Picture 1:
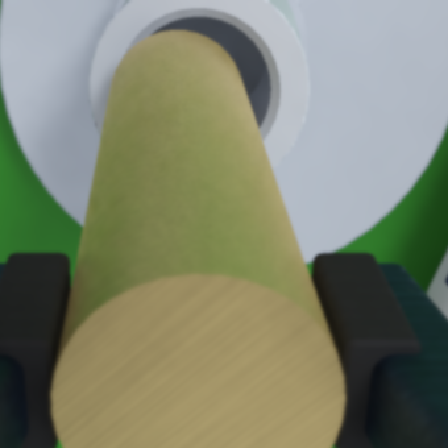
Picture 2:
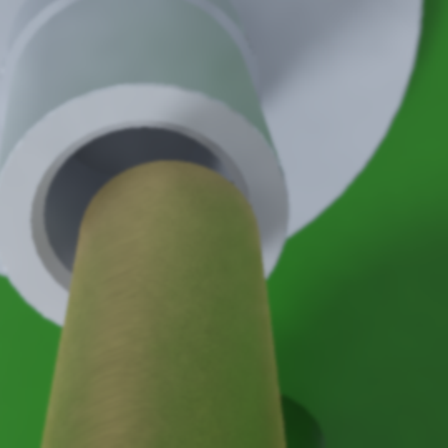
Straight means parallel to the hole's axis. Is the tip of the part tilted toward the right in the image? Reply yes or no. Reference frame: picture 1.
no
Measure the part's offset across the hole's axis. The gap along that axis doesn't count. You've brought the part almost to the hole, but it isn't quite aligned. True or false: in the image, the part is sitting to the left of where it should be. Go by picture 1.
True
